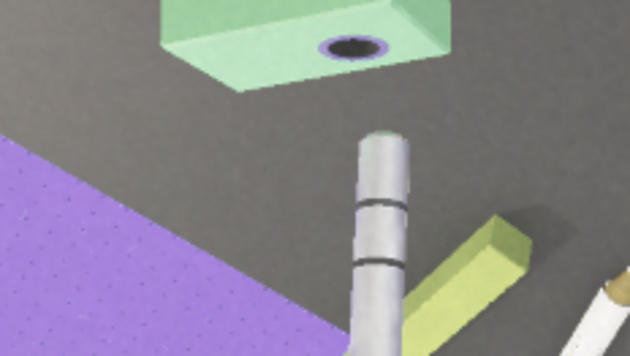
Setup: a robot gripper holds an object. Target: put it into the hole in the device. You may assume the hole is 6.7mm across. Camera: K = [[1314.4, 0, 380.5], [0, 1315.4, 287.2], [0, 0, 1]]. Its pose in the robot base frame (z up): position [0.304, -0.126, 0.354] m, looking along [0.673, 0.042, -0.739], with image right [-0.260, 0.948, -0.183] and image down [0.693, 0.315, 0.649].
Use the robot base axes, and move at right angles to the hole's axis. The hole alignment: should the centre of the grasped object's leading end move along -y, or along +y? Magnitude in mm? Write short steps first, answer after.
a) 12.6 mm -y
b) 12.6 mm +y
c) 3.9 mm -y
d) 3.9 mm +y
Move right ≈ -3.8 mm, along [-0.26, 0.94, -0.20]
Move to the far side ≈ -3.3 mm, along [0.79, 0.10, -0.60]
y: -3.8 × 0.94 + -3.3 × 0.1 = -3.9 mm
Answer: c
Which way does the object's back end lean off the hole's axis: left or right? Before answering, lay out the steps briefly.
Tip at (385, 138)
20 mm back along its center line: (378, 291)
If it were straight, that would be at (387, 293)
The difference has a component of 9.5 px left
At about 8.12 px/mm, that's 9.5 / 8.12 = 1.2 mm
Its back end leans asin(1.2 / 20) = 3° that way, so its tip points right
Answer: Left
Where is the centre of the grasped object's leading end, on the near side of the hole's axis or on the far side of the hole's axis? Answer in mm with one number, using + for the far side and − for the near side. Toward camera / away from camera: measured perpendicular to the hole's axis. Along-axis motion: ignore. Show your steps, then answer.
Tip at (385, 138), hole at (353, 48)
Gap along the axis ≈ 10.7 mm
Pushed straight in, it lands at (383, 57)
Its miss has a component of 9.5 px to the far side
Scale that way ≈ 2.89 px/mm
Offset = 9.5 / 2.89 = 3.3 mm
Answer: 3.3
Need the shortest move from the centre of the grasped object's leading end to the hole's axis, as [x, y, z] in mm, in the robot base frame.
[-1.6, -3.9, 2.7]
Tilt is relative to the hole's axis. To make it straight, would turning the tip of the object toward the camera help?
Yes
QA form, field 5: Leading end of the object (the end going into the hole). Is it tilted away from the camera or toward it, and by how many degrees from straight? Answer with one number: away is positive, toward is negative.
3°
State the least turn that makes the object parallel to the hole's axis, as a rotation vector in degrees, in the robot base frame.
[-4, 3, 1]
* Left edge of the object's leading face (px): (367, 137)
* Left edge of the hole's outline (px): (327, 48)
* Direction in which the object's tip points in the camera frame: [0.04, -0.97, 0.25]
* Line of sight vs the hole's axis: 69°
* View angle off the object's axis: 69°
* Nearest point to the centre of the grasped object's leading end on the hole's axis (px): (354, 130)
